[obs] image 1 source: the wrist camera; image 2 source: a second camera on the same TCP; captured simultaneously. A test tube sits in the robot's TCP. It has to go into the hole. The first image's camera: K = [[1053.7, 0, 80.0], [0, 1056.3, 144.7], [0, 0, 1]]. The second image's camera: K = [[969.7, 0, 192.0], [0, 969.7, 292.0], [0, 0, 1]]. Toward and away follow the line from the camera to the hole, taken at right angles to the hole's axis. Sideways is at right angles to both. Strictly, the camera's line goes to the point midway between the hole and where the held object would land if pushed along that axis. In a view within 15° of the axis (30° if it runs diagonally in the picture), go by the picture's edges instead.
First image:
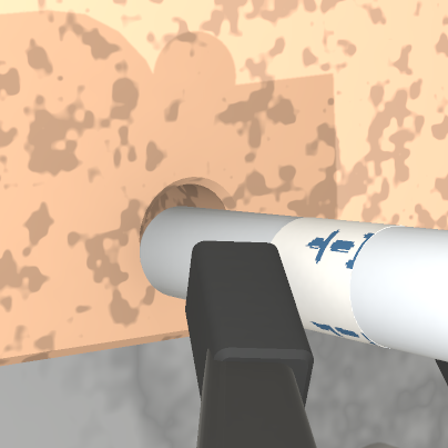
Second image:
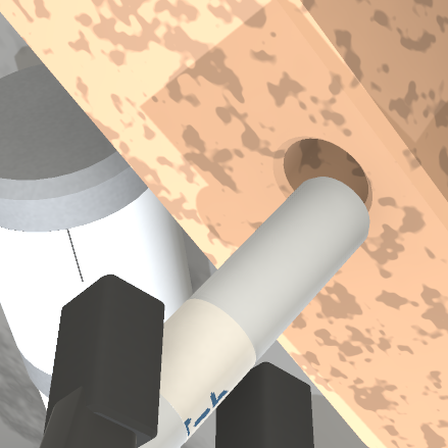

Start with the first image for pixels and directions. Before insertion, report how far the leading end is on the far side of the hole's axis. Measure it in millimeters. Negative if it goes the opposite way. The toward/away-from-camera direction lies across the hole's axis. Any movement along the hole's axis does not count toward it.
-2.2
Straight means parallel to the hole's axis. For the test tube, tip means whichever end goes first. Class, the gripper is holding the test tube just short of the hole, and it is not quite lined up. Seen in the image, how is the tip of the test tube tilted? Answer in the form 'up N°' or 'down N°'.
down 8°
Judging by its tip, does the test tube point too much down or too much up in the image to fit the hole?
down
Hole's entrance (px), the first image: (191, 234)
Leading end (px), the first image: (174, 250)
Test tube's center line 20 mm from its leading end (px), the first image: (291, 269)
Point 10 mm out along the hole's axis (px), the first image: (240, 254)
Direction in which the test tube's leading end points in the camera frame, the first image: [-0.45, 0.00, 0.89]
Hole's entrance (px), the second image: (321, 182)
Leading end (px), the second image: (337, 207)
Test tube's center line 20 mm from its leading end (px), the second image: (231, 320)
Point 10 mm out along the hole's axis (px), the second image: (280, 236)
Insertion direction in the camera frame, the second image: [0.52, -0.66, 0.54]
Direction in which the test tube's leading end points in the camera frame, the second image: [0.63, -0.64, 0.45]
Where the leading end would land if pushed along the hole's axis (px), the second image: (343, 199)
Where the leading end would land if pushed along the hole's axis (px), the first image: (167, 247)
